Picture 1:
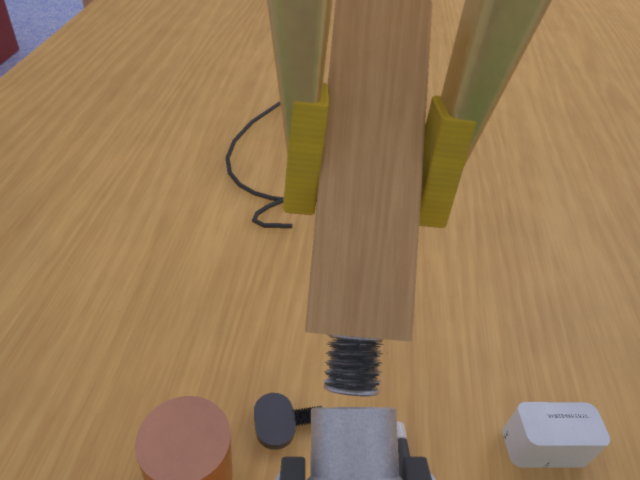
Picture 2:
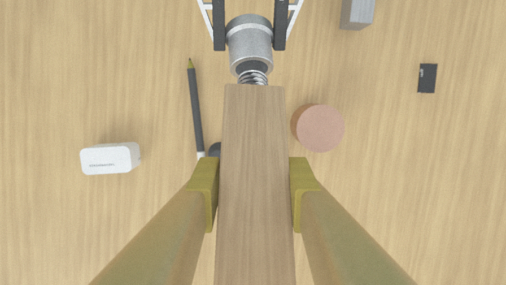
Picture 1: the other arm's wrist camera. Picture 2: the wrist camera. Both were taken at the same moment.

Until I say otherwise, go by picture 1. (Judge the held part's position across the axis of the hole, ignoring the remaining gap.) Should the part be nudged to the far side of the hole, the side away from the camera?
No

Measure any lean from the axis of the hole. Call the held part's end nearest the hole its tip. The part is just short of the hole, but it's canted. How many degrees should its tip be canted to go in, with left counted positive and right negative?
-6°

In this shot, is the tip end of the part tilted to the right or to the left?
It's tilted to the left.

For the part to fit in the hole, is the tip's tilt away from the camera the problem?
Yes

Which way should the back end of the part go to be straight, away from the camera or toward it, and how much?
Away from the camera, 11 degrees.

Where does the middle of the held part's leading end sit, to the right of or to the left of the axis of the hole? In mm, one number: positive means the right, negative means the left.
-0.5
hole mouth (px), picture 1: (353, 408)
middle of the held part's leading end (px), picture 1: (351, 391)
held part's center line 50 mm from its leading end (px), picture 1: (365, 210)
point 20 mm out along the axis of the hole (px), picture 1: (352, 332)
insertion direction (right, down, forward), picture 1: [0.00, 0.95, -0.32]
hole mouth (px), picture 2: (251, 69)
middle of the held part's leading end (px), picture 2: (252, 79)
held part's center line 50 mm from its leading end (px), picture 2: (252, 167)
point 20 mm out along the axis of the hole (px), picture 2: (254, 105)
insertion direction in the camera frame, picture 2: [-0.07, -0.94, 0.33]
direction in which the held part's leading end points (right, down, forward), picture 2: [0.00, -0.86, 0.52]
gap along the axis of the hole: 4.4 mm
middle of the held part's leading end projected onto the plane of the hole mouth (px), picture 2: (251, 72)
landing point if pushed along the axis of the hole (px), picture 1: (351, 408)

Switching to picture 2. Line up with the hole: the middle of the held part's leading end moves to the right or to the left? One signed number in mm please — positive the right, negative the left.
0.0
